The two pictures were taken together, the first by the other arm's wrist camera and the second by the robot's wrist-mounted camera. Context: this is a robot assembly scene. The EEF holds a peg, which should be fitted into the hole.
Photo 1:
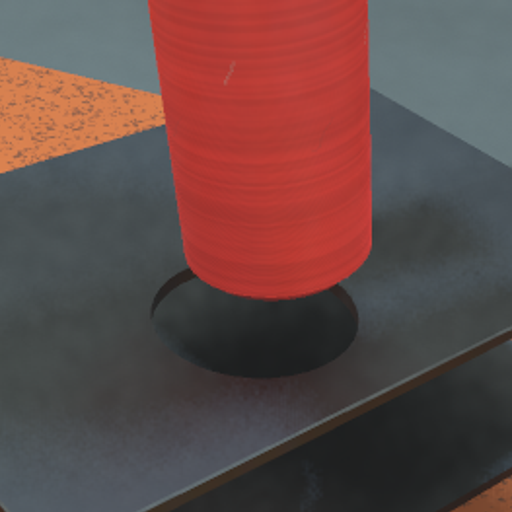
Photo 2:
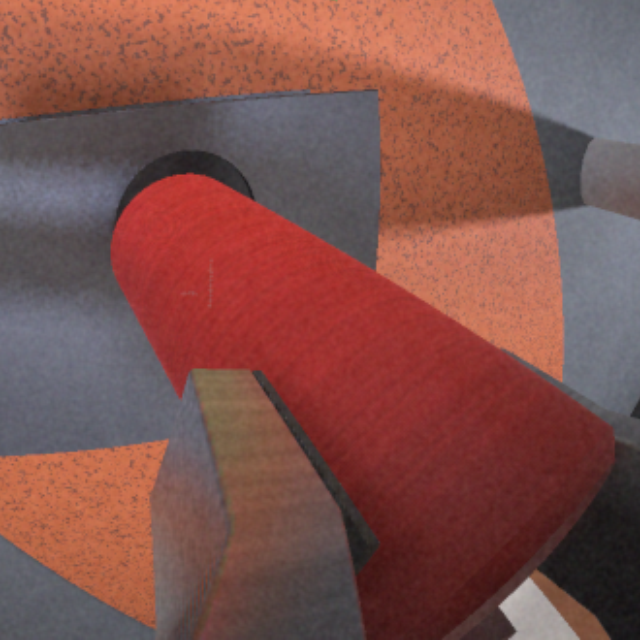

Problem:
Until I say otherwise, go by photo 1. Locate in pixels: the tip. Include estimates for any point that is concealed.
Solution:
(278, 252)
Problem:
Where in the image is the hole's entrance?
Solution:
(255, 313)
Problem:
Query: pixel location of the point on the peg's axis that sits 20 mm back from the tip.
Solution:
(270, 145)
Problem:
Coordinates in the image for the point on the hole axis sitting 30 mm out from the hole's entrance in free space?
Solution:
(263, 155)
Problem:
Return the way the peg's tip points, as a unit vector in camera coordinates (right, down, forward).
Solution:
[0.05, 0.73, 0.69]
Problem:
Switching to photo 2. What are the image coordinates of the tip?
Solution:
(178, 242)
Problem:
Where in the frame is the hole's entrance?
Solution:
(188, 224)
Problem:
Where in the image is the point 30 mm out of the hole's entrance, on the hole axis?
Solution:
(231, 267)
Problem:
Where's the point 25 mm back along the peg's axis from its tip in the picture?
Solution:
(227, 292)
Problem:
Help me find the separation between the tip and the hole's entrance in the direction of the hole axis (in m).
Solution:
0.0101
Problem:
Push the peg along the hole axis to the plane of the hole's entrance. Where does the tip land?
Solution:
(168, 230)
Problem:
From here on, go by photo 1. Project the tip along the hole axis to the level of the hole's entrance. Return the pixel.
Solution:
(275, 301)
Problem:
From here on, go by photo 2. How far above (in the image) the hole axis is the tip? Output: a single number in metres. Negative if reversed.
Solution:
-0.0013
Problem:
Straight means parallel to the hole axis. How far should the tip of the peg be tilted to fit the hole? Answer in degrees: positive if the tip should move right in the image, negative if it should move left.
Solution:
+6°
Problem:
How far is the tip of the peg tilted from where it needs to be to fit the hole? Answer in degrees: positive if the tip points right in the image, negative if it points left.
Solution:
-6°
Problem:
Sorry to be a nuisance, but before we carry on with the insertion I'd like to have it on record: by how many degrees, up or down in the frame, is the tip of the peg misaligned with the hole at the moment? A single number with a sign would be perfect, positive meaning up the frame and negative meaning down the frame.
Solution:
+3°
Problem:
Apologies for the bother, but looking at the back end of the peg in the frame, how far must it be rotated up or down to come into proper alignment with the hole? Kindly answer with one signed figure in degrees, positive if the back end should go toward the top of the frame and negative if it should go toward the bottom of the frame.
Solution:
+3°
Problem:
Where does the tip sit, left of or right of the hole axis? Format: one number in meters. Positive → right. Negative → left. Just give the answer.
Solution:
-0.0049
